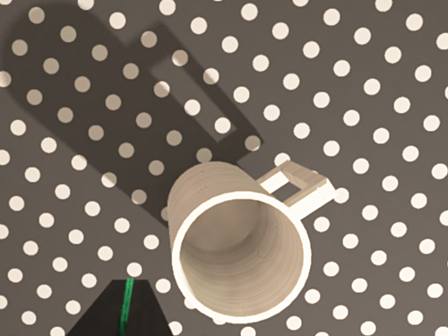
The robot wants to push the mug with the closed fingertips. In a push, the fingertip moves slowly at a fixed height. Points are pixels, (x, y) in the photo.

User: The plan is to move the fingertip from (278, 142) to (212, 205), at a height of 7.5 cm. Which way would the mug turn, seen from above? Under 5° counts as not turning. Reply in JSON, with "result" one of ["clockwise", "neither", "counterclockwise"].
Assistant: {"result": "counterclockwise"}
